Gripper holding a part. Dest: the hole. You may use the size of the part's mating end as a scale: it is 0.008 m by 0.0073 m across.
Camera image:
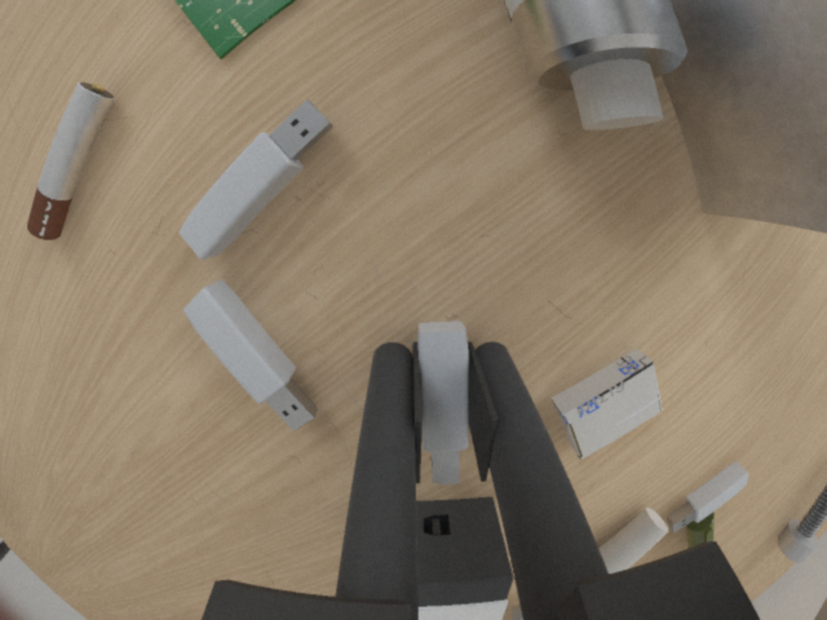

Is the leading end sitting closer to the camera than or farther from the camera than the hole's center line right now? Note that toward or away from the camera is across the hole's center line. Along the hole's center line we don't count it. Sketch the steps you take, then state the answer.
Leading end at (444, 476), hole at (436, 525)
Gap along the axis ≈ 18.1 mm
Pushed straight in, it lands at (443, 517)
Its miss has a component of 7.7 px farther from the camera
Scale that way ≈ 2.33 px/mm
Offset = 7.7 / 2.33 = 3.3 mm
=> farther

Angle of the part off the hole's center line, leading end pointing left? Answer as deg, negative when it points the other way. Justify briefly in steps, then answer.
Leading end at (444, 476)
30 mm back along its center line: (443, 380)
If it were straight, that would be at (447, 385)
The difference has a component of 4.6 px left
At about 4.03 px/mm, that's 4.6 / 4.03 = 1.1 mm
Its rear end leans asin(1.1 / 30) = 2° that way, so its leading end points right
=> -2

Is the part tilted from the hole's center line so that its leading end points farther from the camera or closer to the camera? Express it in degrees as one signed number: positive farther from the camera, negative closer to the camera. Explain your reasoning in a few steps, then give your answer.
Leading end at (444, 476)
30 mm back along its center line: (443, 380)
If it were straight, that would be at (447, 385)
The difference has a component of 5.5 px farther from the camera
At about 1.86 px/mm, that's 5.5 / 1.86 = 3.0 mm
Its rear end leans asin(3.0 / 30) = 6° that way, so its leading end points closer to the camera
=> -6

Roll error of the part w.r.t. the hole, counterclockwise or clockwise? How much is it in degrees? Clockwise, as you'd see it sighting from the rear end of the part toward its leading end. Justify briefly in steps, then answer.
Across its leading end, its midline runs from (432, 477) to (457, 475)
Matched to the hole, that would run from (432, 477) to (457, 475)
So it's rolled about 0°
=> 0°
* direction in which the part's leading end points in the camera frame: [0.06, 0.98, 0.20]
